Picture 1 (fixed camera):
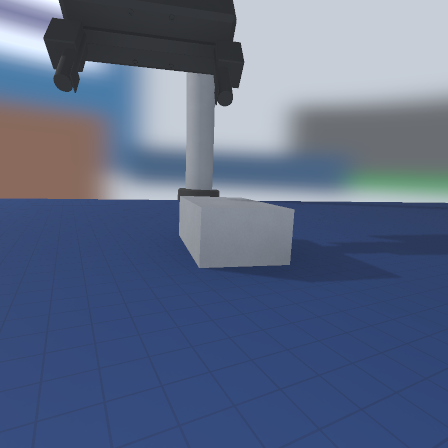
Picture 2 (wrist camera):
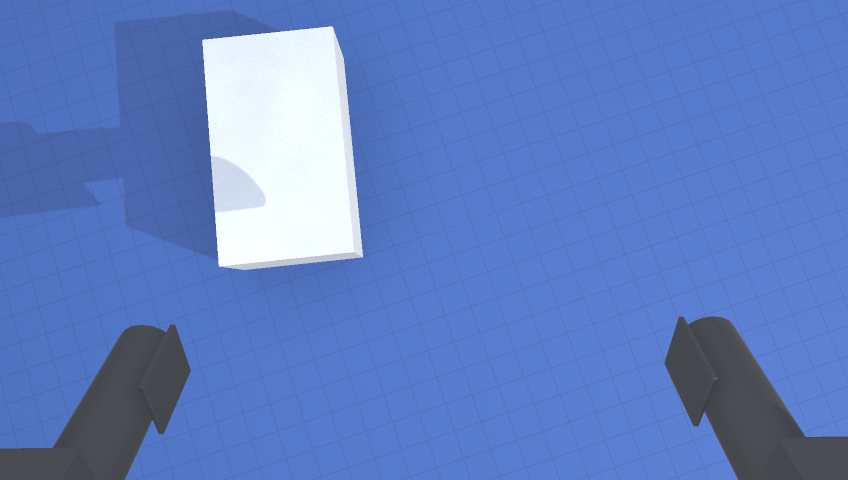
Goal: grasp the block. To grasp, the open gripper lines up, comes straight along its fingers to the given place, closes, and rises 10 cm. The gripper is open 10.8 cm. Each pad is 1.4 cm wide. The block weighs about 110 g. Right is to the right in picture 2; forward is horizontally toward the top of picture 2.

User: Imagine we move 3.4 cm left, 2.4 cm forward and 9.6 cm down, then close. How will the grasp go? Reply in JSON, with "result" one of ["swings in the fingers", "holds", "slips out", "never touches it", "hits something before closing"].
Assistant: {"result": "slips out"}

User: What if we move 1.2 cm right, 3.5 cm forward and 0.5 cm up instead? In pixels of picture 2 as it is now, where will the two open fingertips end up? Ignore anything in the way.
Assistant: (236, 187) and (729, 180)

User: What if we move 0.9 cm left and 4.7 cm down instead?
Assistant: (216, 333) and (574, 328)

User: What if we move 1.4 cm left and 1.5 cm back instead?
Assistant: (117, 415) and (609, 408)
